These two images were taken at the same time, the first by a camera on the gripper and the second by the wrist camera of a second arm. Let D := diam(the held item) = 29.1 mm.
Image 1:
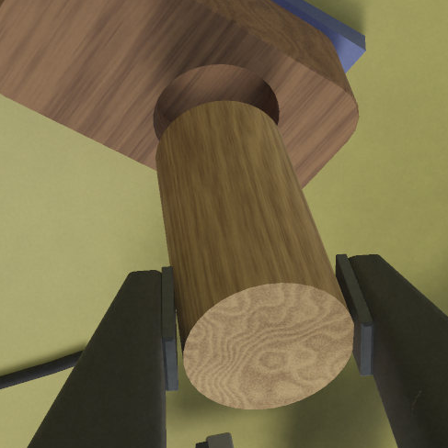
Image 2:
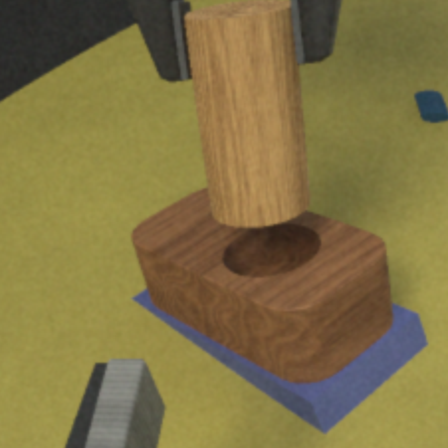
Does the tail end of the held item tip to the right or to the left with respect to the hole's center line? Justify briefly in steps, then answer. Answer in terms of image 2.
Tip at (261, 205)
50 mm back along its center line: (242, 36)
If it were straight, that would be at (229, 40)
The difference has a component of 13.0 px to the right
At about 3.8 px/mm, that's 13.0 / 3.8 = 3.4 mm
Its tail end leans asin(3.4 / 50) = 4° that way, so its tip points to the left
Answer: right
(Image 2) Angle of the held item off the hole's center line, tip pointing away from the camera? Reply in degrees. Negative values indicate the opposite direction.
-3
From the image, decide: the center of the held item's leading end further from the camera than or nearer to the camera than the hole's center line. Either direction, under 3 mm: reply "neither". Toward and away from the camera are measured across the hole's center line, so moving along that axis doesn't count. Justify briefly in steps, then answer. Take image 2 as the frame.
Image 2: tip at (261, 205), hole at (271, 249)
Image 1: tip at (220, 156), hole at (216, 118)
Let g be the gap along the axis, d the offset away from image 2's camera, and s the offset to the right in image 2
s ≈ -0.4 mm
In image 2 it looks 13.3 mm out along the axis: 0.87 g + 0.5 d = 13.3
In image 1 it looks 8.6 mm out along the axis: 0.58 g - 0.8 d - 0.15 s = 8.6
Solving: g = 15.1 mm, d = 0.3 mm
Answer: neither
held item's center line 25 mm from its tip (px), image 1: (238, 226)
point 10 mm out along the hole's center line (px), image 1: (220, 143)
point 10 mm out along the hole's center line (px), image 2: (265, 220)
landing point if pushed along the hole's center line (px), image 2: (269, 248)
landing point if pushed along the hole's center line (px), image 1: (214, 117)
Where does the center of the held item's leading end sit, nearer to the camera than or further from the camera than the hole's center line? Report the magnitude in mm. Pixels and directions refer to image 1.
0.2 mm nearer
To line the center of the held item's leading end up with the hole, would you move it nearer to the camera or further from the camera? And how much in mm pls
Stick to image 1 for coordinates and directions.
0.2 mm further
